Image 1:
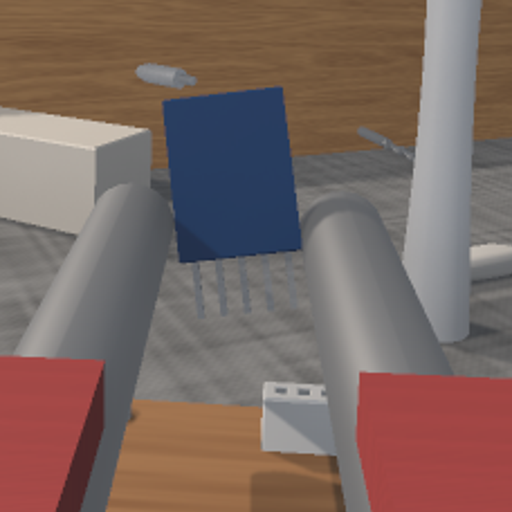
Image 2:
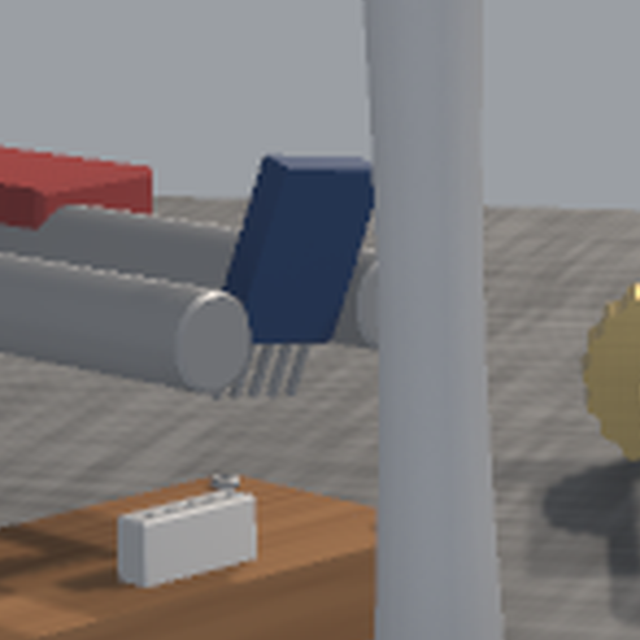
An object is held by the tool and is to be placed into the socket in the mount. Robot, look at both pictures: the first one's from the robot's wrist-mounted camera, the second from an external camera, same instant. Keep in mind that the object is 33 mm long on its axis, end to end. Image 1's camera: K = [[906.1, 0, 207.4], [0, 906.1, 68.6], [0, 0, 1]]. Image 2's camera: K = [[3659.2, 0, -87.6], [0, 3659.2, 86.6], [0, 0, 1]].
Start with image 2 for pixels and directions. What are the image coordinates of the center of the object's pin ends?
[252, 396]

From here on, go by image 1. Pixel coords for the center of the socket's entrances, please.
[328, 393]

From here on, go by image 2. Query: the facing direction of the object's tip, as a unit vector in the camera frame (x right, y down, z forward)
[-0.26, 0.93, 0.26]

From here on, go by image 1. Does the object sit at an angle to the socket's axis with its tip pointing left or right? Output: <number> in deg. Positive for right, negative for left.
9.7

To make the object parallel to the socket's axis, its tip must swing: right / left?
Left

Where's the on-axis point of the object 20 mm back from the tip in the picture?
[232, 179]

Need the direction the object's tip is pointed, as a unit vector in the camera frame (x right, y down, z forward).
[0.11, 0.98, -0.15]

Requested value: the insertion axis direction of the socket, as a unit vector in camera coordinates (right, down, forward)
[-0.03, 0.99, 0.15]

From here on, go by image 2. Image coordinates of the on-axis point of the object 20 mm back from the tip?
[296, 255]

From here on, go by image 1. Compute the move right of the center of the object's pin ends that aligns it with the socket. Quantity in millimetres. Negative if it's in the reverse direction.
12

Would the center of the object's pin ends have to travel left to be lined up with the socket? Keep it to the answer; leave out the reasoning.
No

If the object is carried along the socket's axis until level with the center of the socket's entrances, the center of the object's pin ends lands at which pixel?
[245, 389]

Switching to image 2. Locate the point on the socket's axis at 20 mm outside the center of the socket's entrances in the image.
[181, 353]

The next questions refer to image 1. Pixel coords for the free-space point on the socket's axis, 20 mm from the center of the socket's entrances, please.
[334, 266]

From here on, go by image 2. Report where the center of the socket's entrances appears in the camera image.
[186, 505]

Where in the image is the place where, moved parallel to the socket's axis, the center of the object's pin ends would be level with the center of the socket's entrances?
[255, 487]

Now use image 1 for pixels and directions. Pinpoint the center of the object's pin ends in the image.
[247, 313]

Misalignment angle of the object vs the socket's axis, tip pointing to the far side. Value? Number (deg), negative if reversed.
-16.4

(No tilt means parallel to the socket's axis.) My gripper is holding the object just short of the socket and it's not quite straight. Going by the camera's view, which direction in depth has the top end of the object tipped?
Away from the camera
